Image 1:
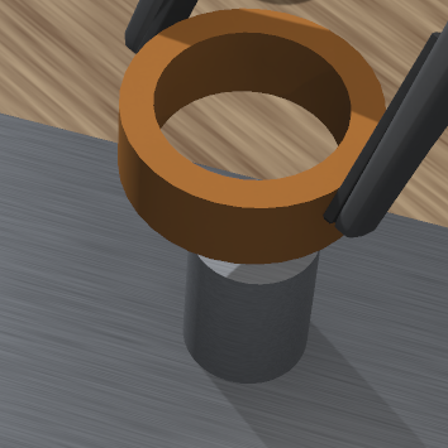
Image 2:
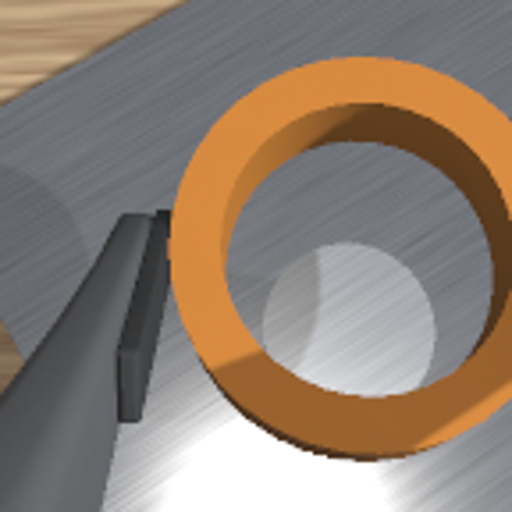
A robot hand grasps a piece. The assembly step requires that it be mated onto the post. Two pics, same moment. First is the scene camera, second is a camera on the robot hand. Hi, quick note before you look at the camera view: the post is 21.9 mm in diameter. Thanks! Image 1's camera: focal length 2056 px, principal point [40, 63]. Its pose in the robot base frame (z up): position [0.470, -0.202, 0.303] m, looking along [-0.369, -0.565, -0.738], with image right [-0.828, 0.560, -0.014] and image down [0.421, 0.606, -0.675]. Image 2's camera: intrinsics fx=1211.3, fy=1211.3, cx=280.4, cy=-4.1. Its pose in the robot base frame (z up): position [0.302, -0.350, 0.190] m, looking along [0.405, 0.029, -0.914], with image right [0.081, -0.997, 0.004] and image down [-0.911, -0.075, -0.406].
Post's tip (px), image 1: [255, 230]
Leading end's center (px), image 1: [246, 162]
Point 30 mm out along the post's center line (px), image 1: [267, 112]
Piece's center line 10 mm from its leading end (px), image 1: [250, 121]
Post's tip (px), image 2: [348, 329]
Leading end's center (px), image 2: [359, 269]
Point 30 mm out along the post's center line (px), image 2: [364, 284]
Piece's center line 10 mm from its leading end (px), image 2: [365, 250]
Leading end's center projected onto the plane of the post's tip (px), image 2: [349, 301]
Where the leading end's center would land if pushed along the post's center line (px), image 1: [239, 240]
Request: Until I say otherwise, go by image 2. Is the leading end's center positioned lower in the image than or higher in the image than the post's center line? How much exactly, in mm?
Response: 3.5 mm higher
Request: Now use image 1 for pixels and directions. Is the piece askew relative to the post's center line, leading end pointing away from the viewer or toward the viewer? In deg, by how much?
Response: 0°
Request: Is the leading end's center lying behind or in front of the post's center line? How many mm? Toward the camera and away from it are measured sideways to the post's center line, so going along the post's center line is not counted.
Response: 2.4 mm in front
